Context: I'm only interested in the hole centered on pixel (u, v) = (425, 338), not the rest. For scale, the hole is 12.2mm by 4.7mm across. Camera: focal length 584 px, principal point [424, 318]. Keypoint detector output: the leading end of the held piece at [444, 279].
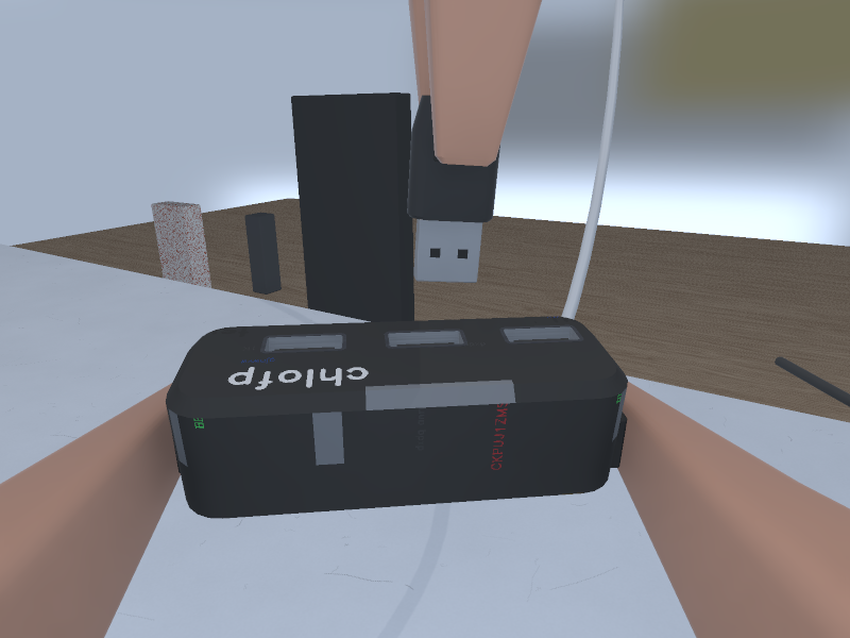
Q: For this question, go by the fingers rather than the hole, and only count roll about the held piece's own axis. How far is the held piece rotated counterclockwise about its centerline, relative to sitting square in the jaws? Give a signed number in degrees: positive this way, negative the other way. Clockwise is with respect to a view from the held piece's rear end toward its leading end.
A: 0
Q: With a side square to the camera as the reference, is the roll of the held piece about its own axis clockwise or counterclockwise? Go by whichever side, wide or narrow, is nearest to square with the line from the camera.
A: counterclockwise
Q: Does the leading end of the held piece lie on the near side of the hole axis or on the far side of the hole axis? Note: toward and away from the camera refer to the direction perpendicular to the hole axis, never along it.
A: far side
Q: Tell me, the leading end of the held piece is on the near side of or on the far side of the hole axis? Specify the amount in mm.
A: far side, 20 mm
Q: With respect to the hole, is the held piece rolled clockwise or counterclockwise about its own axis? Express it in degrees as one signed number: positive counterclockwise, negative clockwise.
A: 0
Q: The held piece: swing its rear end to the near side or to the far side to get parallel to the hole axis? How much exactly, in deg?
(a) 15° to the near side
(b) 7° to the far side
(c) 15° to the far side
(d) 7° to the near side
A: d
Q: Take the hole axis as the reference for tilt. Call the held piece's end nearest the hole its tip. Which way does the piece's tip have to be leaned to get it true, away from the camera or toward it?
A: Away
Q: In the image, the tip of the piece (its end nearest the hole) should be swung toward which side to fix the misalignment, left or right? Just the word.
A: right
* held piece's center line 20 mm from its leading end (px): [453, 174]
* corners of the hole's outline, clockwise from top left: [388, 333], [459, 330], [464, 344], [389, 346]
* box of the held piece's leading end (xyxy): [413, 275, 477, 283]
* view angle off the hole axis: 62°
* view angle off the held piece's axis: 75°
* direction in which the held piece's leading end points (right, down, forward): [-0.07, 0.94, 0.32]
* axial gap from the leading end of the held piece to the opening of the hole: 2 mm
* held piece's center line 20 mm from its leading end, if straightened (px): [448, 176]
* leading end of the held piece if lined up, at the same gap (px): [425, 326]
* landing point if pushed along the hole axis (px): [444, 290]
